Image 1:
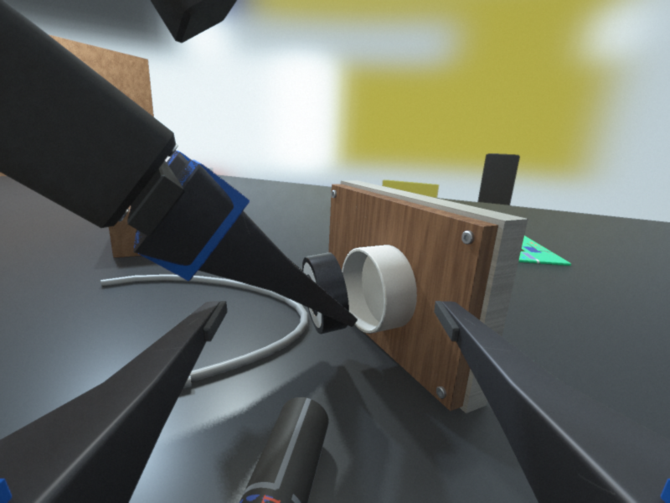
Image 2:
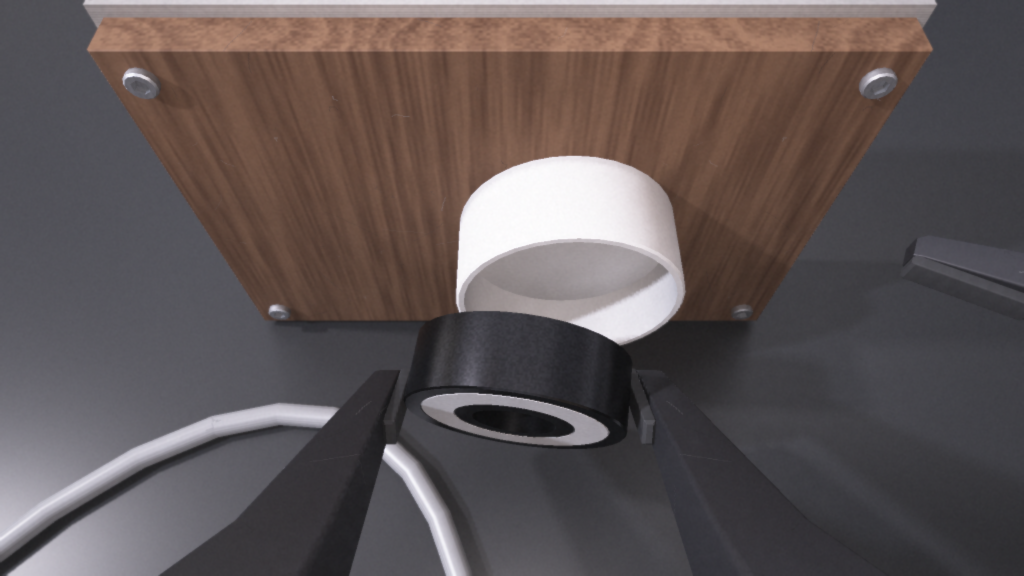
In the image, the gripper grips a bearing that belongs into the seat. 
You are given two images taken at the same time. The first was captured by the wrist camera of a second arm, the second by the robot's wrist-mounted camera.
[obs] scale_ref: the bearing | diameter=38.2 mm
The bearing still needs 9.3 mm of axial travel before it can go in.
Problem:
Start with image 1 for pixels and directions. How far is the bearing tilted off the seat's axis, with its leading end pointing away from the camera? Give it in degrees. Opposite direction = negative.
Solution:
-11
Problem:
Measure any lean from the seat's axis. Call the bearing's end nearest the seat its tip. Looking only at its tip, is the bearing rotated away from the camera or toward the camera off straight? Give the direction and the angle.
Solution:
Toward the camera, 11°
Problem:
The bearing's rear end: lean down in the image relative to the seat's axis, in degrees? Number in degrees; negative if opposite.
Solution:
3
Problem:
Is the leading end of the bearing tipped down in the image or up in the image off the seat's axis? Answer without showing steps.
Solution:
Up
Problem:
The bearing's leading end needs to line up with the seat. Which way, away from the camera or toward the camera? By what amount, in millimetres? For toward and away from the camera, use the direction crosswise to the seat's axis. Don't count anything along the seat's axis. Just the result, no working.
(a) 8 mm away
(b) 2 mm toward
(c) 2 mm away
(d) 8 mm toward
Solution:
d
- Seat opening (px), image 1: (360, 290)
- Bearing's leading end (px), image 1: (335, 290)
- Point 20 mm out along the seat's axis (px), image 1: (323, 296)
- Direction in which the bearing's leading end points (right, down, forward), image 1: [0.95, -0.17, 0.25]
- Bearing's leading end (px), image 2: (523, 354)
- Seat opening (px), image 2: (569, 304)
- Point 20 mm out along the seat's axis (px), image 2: (575, 406)
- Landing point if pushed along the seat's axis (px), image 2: (523, 309)
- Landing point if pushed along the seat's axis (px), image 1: (352, 287)
